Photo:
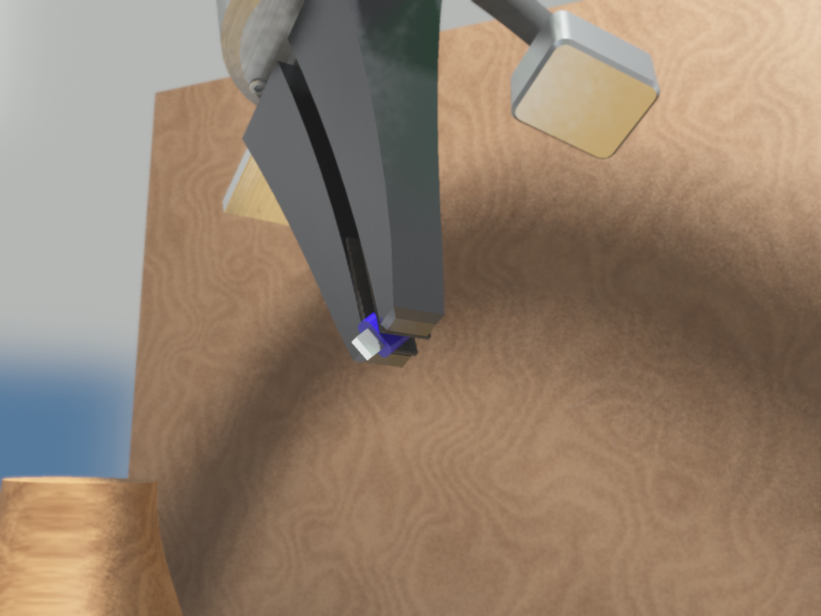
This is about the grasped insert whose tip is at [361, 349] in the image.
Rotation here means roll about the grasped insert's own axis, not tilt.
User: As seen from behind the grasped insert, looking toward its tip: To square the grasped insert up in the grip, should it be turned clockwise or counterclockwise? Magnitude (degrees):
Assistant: clockwise, 8 degrees

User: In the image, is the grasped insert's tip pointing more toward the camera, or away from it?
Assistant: toward
